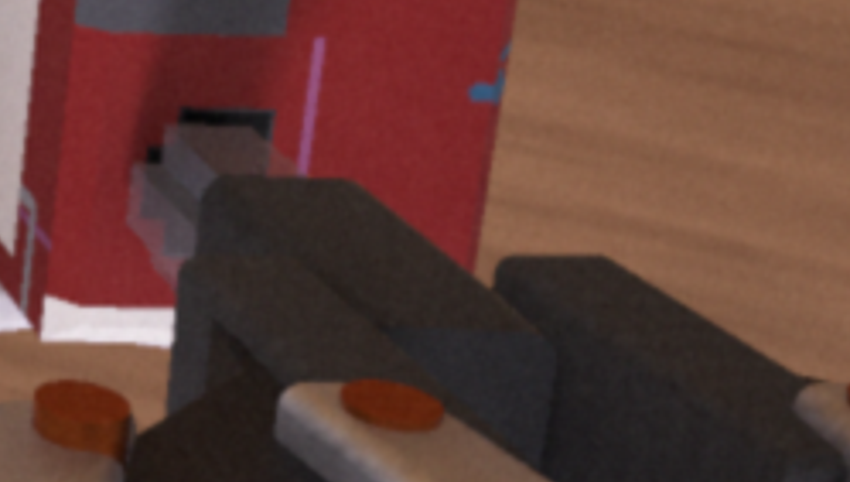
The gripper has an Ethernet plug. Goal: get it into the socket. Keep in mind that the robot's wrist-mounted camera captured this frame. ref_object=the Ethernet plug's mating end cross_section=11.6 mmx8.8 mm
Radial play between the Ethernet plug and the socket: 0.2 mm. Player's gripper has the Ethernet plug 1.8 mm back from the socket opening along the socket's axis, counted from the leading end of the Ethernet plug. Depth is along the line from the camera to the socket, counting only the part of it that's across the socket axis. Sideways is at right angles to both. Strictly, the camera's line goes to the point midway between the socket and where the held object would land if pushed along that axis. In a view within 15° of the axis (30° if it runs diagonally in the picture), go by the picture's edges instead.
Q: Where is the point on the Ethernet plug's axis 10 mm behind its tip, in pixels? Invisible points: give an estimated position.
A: (246, 242)
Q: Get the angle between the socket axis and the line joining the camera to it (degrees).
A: 30
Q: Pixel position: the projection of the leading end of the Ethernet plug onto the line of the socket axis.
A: (227, 191)
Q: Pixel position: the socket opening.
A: (218, 183)
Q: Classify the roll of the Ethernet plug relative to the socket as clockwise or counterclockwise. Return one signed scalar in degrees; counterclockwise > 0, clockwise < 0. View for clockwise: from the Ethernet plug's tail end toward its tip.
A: 0
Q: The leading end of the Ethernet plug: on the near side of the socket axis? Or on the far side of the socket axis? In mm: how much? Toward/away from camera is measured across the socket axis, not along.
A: 1.6 mm to the near side
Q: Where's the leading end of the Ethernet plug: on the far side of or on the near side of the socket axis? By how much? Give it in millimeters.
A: 1.6 mm to the near side
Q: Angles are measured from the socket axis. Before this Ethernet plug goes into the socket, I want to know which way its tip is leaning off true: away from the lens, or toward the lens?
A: Away from the lens
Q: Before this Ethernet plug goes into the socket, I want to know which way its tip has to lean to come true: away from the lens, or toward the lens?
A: Toward the lens
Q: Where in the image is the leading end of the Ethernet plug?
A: (199, 194)
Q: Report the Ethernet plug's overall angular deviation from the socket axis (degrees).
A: 3
